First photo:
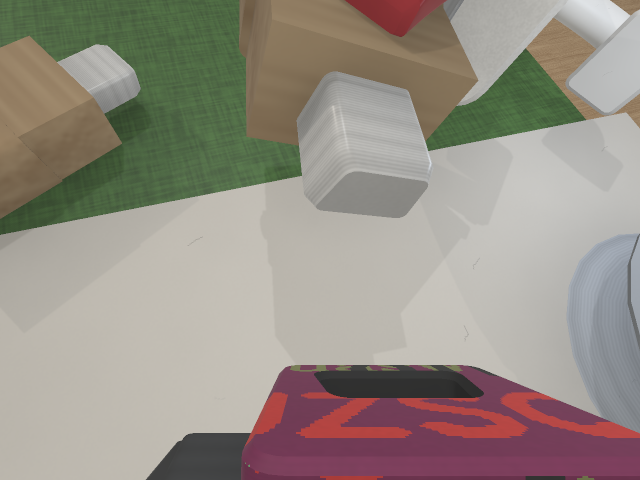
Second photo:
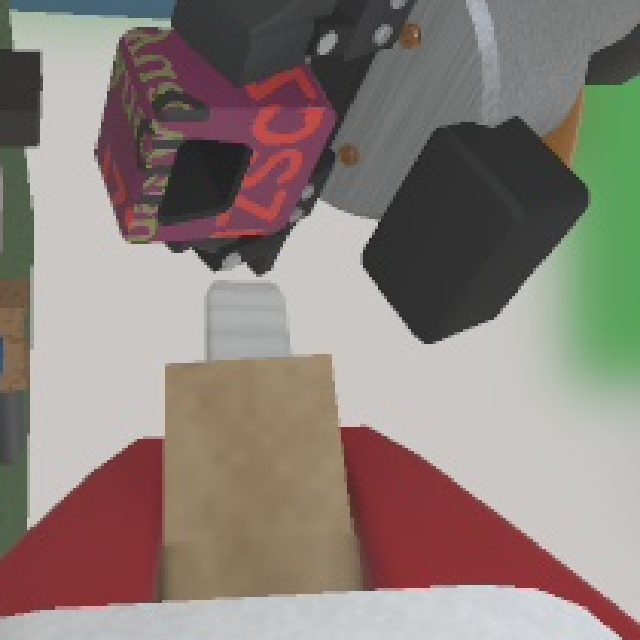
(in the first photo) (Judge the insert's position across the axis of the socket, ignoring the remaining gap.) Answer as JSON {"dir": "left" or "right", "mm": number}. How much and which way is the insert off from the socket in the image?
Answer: {"dir": "left", "mm": 2}
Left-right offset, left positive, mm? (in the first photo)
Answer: 2 mm
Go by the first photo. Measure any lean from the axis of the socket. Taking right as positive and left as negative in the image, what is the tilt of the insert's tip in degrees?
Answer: 9°
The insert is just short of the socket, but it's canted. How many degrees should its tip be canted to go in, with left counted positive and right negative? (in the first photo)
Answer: +9°
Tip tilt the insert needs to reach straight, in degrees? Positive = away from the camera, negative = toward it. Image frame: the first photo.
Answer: +14°
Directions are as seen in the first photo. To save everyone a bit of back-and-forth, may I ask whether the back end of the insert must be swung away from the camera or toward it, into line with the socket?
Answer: Toward
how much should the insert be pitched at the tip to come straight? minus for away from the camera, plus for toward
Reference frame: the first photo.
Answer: -14°
